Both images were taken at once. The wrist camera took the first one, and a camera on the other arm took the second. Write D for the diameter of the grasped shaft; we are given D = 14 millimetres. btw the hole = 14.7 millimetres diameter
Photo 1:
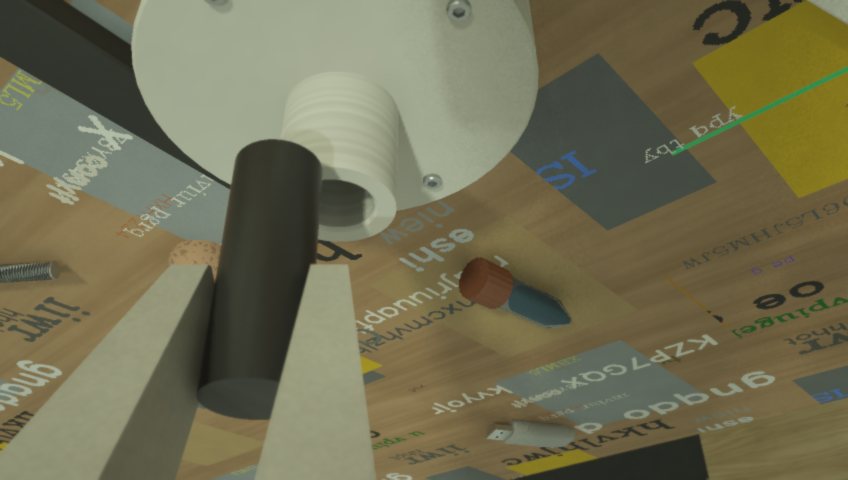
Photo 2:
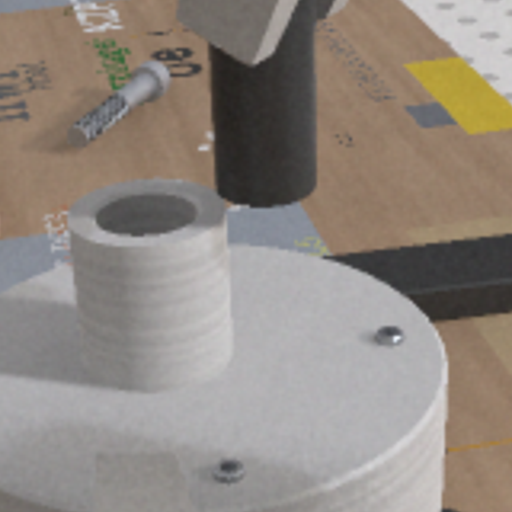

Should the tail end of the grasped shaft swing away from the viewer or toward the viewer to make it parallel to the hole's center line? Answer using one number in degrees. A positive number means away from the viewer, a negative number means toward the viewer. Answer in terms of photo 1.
1
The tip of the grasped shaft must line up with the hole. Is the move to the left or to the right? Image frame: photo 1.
right
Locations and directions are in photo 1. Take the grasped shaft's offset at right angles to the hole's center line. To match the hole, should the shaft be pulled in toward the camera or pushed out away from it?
Pushed out
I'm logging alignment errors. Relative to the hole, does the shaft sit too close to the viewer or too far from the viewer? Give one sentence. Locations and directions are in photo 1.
It sits too close to the viewer.
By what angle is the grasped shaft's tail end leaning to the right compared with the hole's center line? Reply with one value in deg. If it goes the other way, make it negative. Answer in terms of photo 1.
1
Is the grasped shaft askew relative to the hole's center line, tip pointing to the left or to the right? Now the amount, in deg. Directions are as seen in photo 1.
1° left
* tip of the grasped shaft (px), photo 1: (279, 169)
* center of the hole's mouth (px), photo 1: (334, 207)
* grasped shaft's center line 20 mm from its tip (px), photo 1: (267, 273)
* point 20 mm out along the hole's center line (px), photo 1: (326, 302)
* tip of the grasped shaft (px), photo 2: (265, 184)
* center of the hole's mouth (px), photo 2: (146, 211)
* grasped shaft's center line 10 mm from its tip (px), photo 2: (263, 117)
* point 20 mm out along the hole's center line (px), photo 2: (135, 75)
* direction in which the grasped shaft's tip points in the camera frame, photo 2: [0.07, 0.83, 0.56]
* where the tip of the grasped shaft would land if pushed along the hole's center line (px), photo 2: (266, 210)
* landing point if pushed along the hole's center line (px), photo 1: (281, 150)
